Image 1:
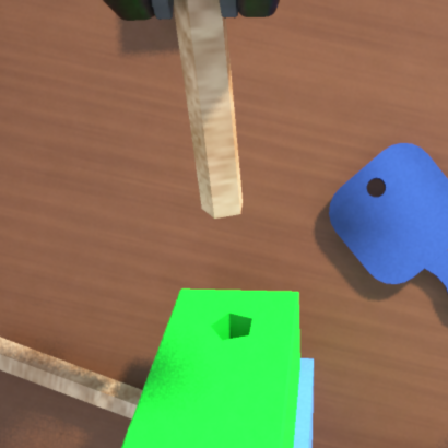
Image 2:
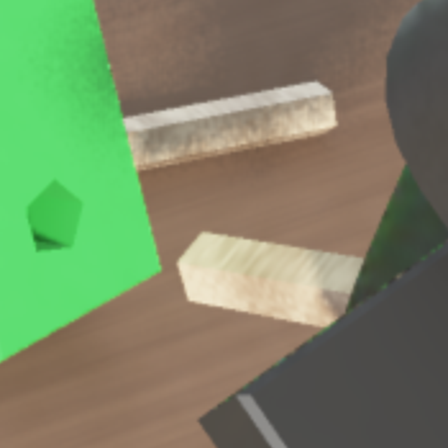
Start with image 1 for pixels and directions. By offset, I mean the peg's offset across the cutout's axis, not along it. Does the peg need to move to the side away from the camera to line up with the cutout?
No
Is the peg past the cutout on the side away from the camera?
Yes
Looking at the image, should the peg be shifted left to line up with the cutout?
Yes
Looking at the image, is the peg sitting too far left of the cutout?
No
